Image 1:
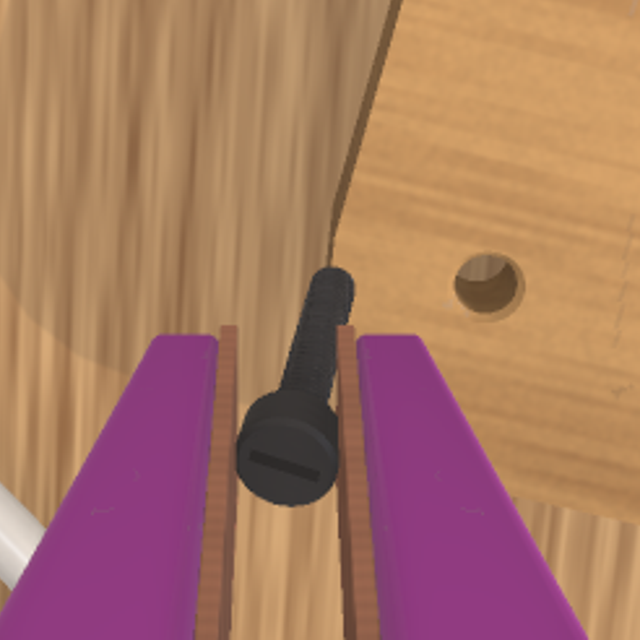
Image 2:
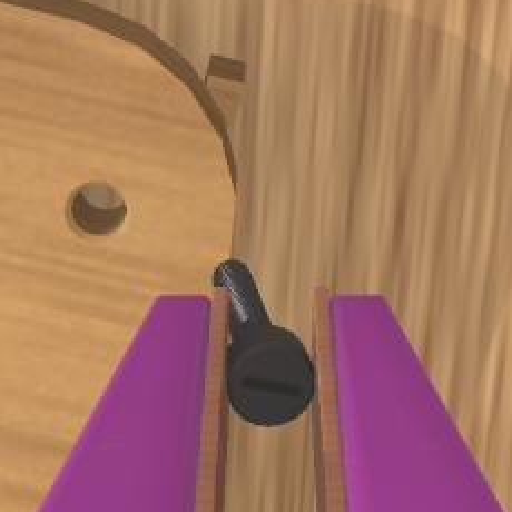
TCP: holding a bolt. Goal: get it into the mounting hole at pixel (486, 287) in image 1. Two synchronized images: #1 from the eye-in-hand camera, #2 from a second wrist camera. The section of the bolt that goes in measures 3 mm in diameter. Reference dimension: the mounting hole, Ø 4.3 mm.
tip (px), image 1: [333, 285]
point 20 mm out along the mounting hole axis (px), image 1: [527, 441]
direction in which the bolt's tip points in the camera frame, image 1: [0.16, -0.35, 0.92]
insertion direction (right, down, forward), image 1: [0.00, -0.27, 0.96]
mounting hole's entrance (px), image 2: [98, 212]
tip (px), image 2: [231, 277]
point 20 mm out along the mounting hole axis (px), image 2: [62, 336]
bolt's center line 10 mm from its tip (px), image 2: [250, 329]
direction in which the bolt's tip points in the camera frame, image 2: [-0.16, -0.17, 0.97]
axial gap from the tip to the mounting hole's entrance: 5.6 mm
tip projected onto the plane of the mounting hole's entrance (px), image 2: [233, 245]
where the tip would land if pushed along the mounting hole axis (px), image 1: [331, 249]
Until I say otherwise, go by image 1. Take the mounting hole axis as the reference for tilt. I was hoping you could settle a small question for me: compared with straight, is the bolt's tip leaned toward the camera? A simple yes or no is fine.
Yes
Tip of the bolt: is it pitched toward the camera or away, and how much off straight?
Toward, 4°
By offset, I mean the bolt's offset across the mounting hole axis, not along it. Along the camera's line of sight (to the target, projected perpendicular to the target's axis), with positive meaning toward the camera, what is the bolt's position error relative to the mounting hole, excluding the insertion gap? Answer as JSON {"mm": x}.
{"mm": 4.6}
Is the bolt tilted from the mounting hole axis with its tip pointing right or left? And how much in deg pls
right, 10 deg
